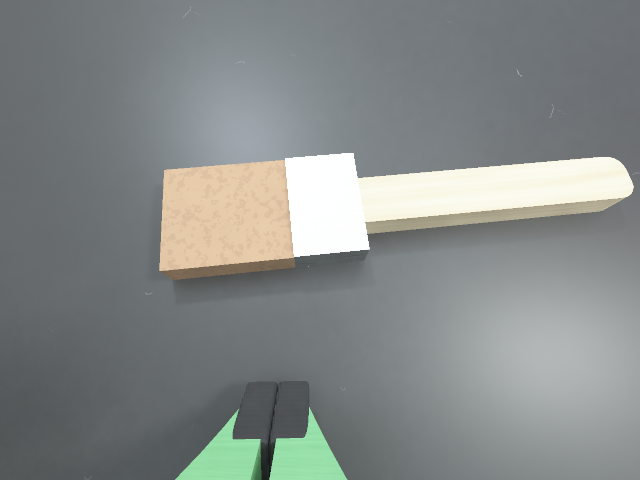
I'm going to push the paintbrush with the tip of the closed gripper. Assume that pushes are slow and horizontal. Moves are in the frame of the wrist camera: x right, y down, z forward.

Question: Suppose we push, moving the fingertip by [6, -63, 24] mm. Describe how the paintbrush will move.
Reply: It slides, and turns clockwise by about 15° (seen from above).

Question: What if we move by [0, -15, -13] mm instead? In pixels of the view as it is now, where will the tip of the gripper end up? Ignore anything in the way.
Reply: [273, 371]
